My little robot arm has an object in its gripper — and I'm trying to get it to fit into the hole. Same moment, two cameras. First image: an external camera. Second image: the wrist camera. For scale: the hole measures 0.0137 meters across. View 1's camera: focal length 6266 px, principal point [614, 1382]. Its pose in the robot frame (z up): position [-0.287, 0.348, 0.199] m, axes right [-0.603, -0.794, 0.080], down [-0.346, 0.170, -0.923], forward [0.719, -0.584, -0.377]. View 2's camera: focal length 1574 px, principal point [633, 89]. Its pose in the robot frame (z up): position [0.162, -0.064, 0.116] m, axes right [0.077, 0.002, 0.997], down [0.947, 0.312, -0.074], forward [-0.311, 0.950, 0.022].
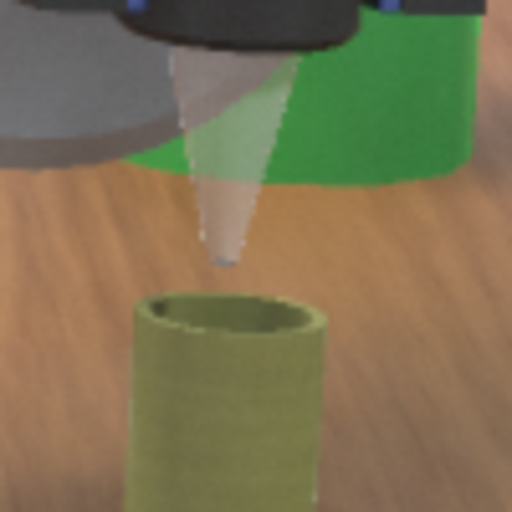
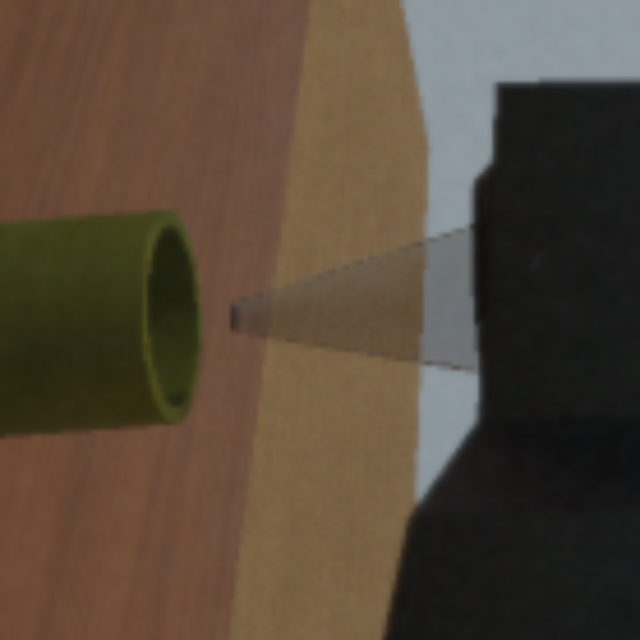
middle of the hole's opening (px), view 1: [230, 312]
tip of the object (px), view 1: [222, 262]
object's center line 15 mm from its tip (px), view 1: [232, 81]
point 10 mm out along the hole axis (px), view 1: [237, 193]
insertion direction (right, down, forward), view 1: [-0.08, 0.92, 0.38]
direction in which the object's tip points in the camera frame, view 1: [-0.08, 0.92, 0.38]
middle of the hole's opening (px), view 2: [173, 315]
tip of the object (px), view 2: [233, 317]
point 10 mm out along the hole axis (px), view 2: [306, 305]
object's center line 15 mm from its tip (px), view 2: [430, 302]
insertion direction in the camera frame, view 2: [-1.00, 0.07, -0.02]
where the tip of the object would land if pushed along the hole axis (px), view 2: [177, 321]
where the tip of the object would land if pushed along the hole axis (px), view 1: [219, 312]
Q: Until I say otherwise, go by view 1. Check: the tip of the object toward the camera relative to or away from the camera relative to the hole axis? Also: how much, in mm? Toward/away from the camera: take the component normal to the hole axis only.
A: toward, 0.3 mm
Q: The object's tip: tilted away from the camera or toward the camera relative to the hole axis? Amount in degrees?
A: 0°
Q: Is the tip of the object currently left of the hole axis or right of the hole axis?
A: left
